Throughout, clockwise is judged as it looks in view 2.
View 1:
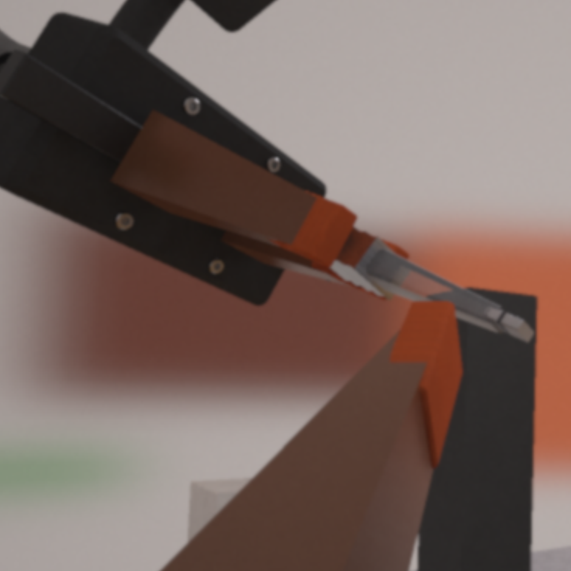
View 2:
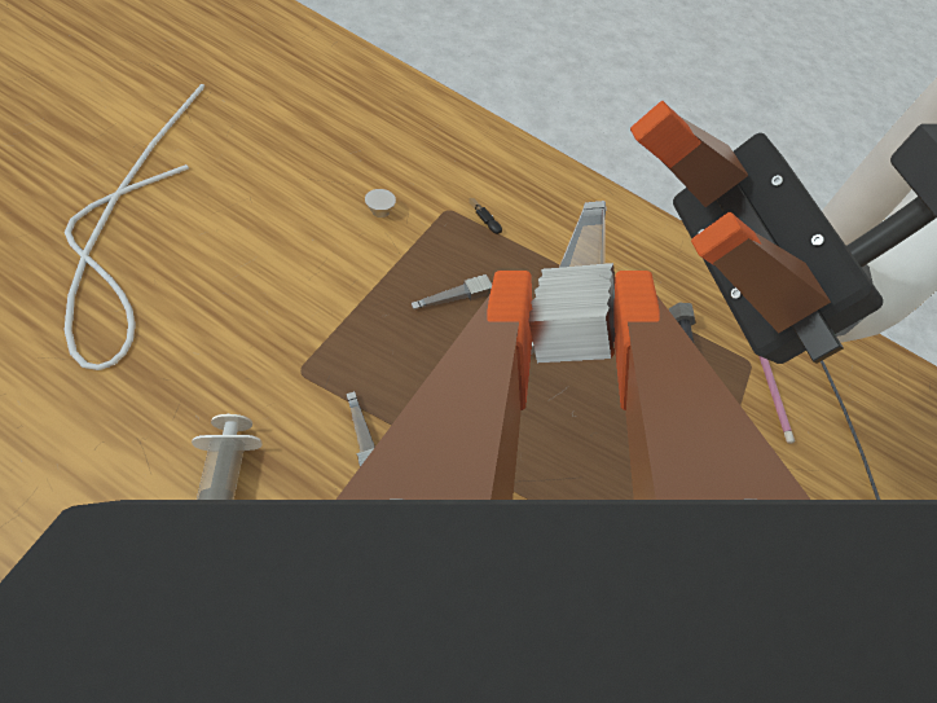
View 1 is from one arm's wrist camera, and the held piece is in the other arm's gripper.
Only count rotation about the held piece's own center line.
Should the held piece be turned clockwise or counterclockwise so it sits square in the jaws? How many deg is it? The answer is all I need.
clockwise, 8°

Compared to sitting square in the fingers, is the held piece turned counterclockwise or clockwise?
counterclockwise
